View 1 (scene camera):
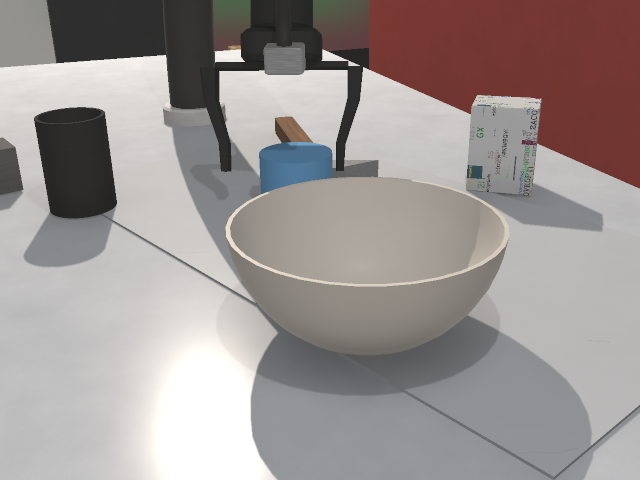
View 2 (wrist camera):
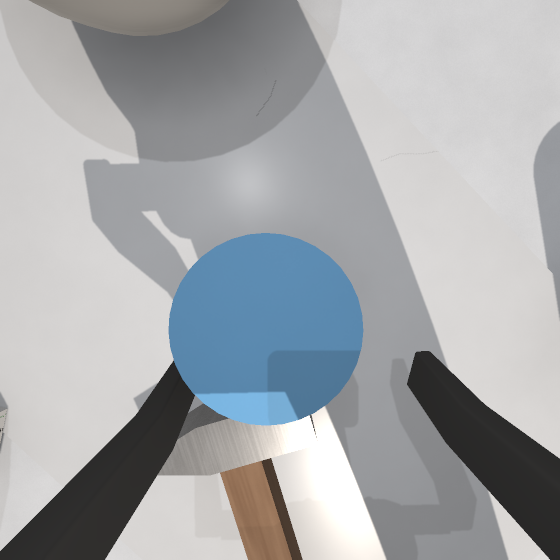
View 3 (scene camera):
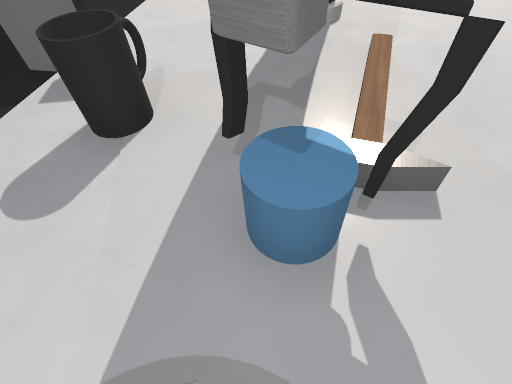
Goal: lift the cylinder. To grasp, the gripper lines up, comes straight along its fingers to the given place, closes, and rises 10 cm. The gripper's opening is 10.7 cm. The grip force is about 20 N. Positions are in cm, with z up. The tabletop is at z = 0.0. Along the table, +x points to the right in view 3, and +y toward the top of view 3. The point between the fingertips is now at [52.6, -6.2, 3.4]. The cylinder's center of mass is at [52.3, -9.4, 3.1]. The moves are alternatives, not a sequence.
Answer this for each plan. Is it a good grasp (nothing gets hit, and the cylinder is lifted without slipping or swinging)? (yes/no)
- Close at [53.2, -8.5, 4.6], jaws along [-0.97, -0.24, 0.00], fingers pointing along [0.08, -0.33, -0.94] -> yes
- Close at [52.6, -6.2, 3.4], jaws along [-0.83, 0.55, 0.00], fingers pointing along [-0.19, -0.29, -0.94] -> no
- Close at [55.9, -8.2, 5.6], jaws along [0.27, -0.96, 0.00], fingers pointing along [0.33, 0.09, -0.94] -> no
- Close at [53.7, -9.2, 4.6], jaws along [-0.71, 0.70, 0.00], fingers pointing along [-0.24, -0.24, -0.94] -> yes
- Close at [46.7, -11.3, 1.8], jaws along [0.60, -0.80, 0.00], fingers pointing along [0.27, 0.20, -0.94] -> no
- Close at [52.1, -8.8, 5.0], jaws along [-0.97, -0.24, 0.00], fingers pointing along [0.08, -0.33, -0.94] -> yes
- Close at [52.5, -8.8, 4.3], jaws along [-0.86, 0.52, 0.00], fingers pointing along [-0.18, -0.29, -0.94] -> yes
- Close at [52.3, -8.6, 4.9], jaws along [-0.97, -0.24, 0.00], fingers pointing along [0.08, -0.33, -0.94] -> yes
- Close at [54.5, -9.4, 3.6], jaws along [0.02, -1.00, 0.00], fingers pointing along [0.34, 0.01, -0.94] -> yes
